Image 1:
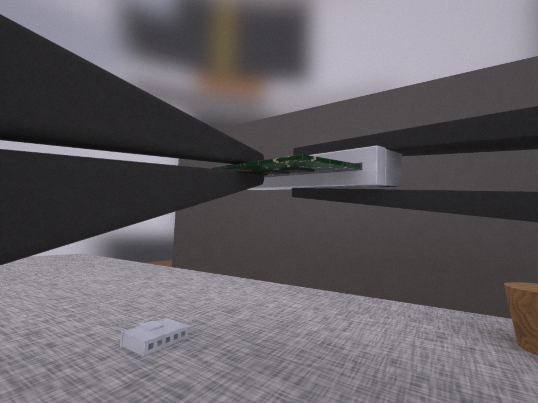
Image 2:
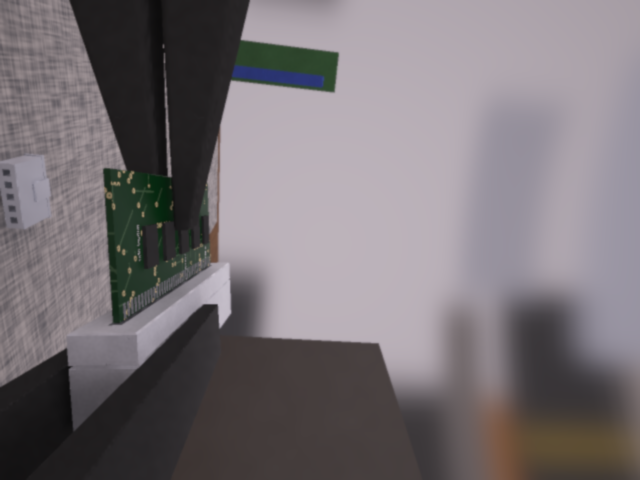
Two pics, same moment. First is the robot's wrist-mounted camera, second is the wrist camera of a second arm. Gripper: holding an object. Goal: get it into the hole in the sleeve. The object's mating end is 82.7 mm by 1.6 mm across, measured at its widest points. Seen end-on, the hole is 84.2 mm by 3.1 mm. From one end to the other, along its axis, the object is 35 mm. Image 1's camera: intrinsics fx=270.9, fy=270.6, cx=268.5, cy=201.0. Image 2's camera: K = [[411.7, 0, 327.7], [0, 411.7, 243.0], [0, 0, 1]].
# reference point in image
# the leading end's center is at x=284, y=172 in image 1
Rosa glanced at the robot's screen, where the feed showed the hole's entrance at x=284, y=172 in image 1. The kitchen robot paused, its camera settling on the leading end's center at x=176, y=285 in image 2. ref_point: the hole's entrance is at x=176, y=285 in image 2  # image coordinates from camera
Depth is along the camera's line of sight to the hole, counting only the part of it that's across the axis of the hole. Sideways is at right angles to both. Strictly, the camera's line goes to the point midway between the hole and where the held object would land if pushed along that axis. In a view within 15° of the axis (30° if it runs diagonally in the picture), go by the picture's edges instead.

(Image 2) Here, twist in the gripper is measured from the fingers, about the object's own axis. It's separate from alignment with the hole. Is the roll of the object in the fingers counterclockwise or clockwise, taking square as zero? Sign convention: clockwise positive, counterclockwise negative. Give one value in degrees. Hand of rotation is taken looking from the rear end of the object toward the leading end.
0
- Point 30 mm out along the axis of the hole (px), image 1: x=236, y=168
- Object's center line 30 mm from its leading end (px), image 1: x=236, y=168
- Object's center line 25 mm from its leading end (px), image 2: x=173, y=208
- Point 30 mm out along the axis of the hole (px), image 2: x=172, y=193
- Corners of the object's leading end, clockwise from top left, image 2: x=116, y=321, x=205, y=265, x=209, y=265, x=123, y=321
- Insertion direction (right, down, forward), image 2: [0.00, 0.99, 0.11]
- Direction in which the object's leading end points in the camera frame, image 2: [0.00, 0.99, 0.11]
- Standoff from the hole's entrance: 0.2 mm
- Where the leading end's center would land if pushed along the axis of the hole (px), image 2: x=176, y=285
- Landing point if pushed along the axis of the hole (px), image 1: x=284, y=172
